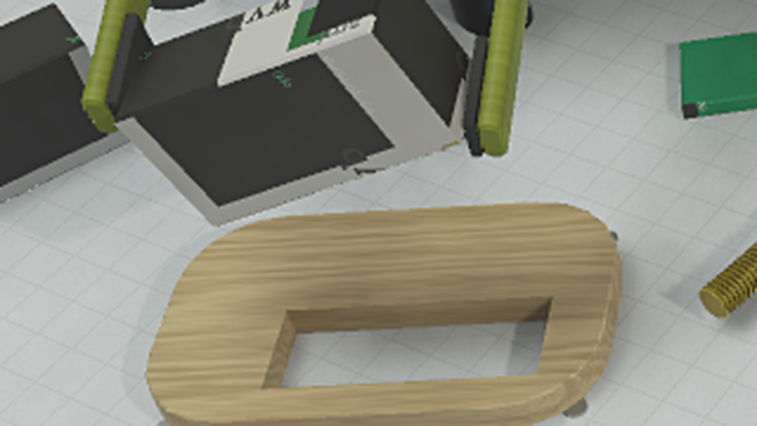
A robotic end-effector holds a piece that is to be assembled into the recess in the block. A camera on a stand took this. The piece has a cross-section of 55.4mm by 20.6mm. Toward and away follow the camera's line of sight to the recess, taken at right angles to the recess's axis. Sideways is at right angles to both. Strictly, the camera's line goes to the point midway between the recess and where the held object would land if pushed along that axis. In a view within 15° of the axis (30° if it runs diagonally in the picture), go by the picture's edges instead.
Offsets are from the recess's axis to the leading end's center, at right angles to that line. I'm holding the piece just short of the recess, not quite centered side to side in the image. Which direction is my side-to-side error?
Rightward.

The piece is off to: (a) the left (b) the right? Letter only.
b

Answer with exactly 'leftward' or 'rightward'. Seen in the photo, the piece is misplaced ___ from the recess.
rightward

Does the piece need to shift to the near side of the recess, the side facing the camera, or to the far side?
near

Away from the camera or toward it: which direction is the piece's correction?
Toward the camera.

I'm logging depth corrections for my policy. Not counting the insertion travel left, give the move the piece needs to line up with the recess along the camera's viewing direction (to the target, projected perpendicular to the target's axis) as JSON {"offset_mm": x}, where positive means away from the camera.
{"offset_mm": -6}

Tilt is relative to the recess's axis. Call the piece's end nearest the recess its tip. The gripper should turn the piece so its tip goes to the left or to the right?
So the tip goes to the left.
